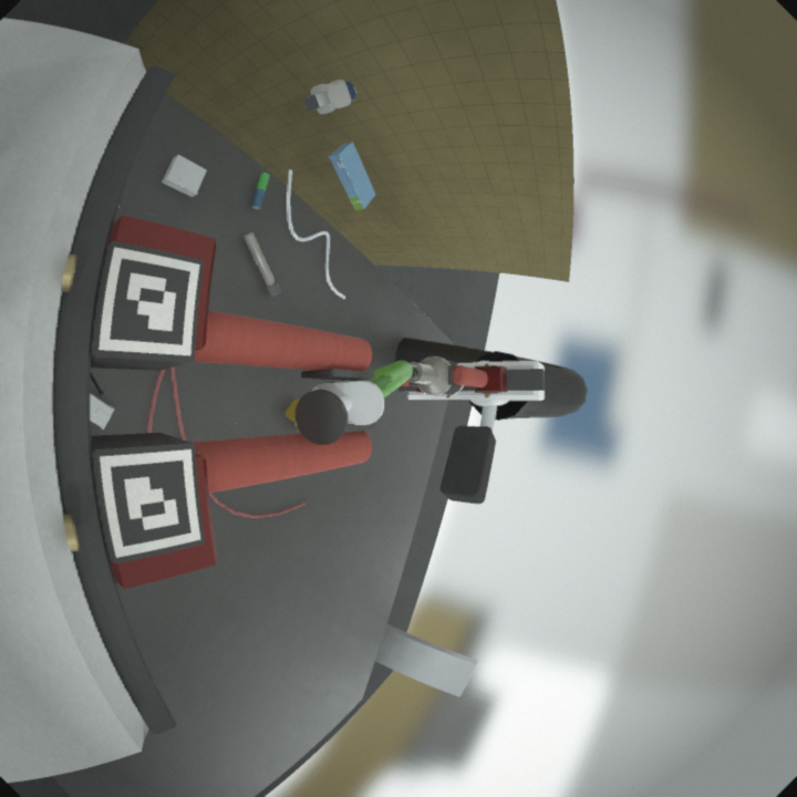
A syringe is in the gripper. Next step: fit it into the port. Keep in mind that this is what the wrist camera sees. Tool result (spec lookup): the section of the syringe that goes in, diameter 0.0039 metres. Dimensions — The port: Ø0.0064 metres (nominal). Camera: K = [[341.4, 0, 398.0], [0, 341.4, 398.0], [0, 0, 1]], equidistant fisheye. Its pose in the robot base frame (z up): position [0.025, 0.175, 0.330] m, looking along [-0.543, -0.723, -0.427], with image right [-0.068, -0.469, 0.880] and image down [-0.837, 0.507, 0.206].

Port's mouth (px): (413,372)
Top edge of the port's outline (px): (414,366)
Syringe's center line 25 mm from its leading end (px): (400,371)
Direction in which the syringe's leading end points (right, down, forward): [0.20, -0.19, 0.96]
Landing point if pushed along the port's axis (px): (417,368)
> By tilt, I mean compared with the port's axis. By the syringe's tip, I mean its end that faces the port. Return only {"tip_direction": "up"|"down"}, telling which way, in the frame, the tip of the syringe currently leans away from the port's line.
{"tip_direction": "up"}
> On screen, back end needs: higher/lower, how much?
Higher, 8°
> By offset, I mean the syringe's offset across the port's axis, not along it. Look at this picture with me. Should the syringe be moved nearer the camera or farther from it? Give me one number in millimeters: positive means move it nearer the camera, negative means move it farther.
-2.0 mm
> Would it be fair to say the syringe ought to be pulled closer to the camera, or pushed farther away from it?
pushed
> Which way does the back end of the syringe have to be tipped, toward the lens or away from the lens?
Away from the lens
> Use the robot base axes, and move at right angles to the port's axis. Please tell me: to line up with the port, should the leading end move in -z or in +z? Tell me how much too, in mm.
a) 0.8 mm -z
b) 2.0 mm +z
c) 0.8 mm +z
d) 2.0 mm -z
d
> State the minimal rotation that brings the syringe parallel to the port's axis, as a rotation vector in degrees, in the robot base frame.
[-14, 8, -8]
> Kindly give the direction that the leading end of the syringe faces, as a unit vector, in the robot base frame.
[-0.38, -0.88, -0.27]
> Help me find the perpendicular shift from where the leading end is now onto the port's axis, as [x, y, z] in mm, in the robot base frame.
[-2.2, 1.3, -2.0]
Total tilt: 18 degrees
